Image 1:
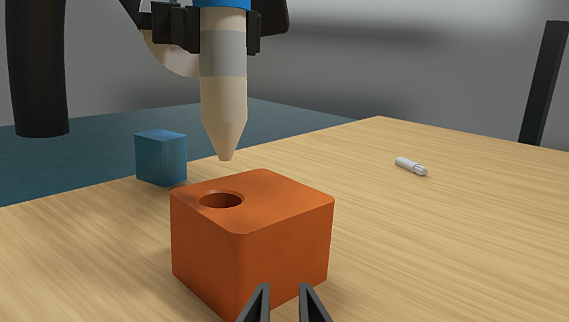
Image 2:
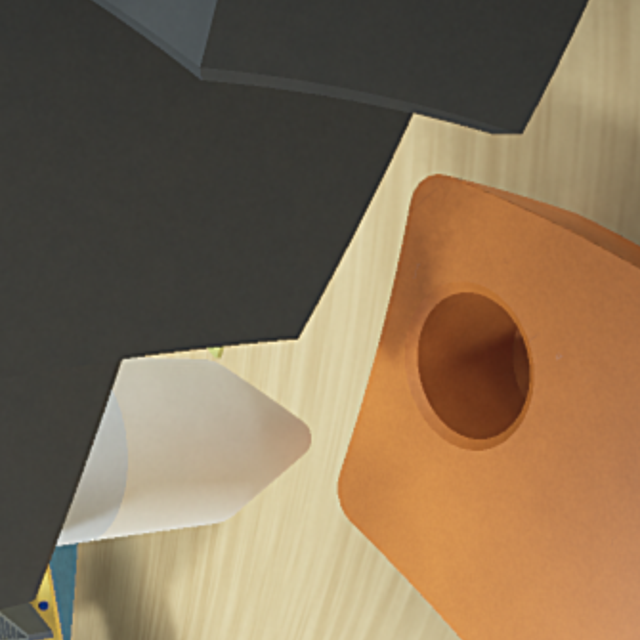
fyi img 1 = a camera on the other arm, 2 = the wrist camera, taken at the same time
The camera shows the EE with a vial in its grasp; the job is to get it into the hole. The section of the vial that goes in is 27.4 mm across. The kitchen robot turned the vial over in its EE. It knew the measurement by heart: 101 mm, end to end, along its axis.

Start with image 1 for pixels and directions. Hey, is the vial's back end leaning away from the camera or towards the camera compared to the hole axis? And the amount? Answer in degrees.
Away, 8°

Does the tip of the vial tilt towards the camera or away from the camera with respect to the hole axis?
Towards

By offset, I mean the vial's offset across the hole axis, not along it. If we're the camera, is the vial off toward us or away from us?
toward us

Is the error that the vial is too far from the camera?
No

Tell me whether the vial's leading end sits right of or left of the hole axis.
Right

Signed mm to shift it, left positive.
2.8 mm
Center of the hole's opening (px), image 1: (220, 198)
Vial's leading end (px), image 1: (225, 160)
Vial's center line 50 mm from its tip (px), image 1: (223, 76)
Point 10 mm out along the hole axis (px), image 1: (220, 184)
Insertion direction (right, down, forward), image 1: [-0.06, 0.95, 0.31]
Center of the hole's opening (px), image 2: (465, 366)
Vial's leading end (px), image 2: (297, 437)
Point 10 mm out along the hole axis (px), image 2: (438, 367)
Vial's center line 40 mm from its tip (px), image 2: (128, 445)
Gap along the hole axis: 34.1 mm
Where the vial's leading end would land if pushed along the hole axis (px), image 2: (407, 421)
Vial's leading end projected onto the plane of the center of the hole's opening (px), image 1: (224, 211)

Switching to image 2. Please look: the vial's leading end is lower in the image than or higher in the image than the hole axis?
Lower

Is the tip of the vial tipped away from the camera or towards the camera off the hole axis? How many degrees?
Away, 7°

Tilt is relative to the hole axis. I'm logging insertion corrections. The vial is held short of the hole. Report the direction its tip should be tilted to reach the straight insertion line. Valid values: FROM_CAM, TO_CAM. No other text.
TO_CAM
